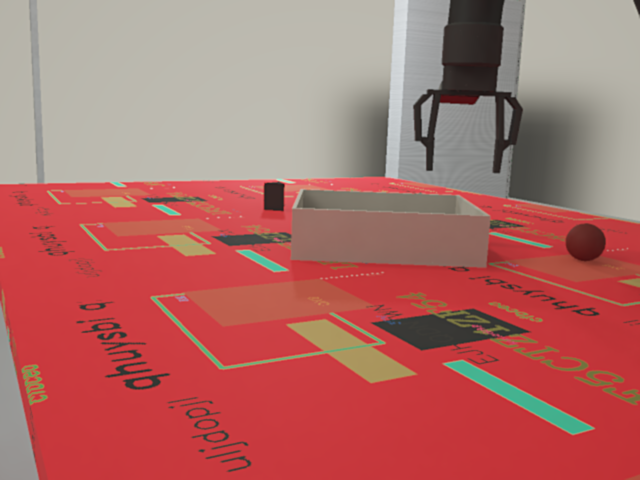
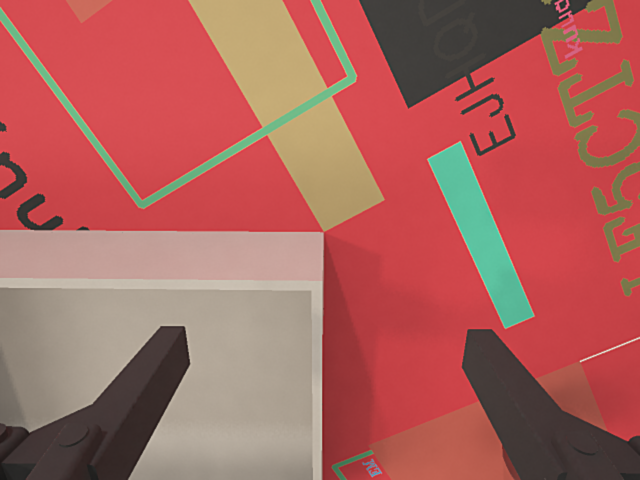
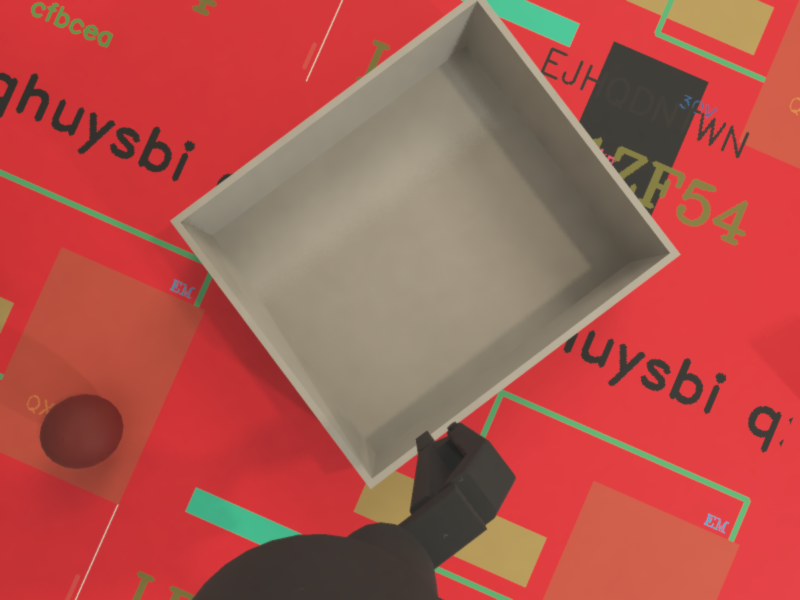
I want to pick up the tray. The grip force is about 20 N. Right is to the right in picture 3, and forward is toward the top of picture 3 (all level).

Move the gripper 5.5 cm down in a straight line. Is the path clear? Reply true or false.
false
